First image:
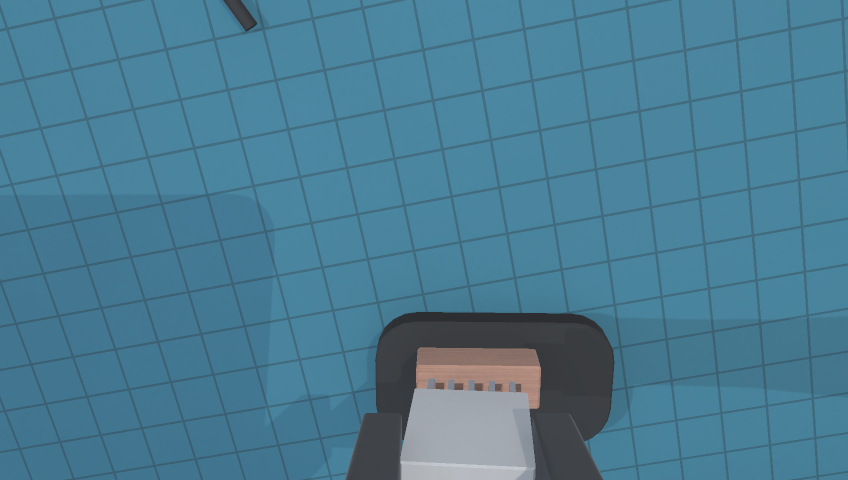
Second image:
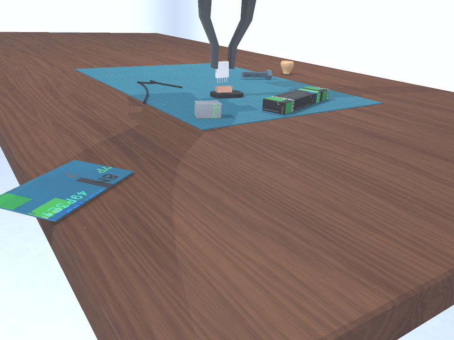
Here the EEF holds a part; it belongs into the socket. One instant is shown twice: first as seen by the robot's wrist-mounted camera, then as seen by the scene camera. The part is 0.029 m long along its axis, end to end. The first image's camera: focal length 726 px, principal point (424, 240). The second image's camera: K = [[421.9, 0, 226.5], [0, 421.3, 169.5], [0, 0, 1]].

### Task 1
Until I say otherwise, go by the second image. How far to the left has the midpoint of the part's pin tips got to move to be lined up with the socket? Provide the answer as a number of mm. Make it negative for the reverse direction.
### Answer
-2.7
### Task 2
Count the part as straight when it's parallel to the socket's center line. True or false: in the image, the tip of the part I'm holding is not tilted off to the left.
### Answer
True
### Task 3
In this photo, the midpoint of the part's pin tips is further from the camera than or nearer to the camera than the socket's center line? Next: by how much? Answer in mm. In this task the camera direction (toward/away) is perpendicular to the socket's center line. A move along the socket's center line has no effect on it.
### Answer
further, 2.5 mm
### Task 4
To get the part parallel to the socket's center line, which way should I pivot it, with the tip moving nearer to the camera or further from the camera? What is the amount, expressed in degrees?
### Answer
nearer, 1 degree
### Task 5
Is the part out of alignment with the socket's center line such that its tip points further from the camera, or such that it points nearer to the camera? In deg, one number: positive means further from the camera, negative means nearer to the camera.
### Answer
1
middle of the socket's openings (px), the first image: (478, 388)
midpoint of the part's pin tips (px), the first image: (471, 382)
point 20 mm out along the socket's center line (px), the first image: (484, 448)
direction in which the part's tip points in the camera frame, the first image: [0.09, -0.27, 0.96]
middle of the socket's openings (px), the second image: (224, 86)
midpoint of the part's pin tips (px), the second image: (222, 82)
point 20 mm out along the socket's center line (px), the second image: (224, 71)
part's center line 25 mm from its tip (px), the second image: (222, 64)
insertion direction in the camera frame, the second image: [-0.05, 0.93, 0.37]
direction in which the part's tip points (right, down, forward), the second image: [0.01, 0.92, 0.39]
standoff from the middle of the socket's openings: 4.6 mm
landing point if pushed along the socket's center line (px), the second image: (222, 85)
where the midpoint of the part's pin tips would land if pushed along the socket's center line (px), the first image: (470, 371)
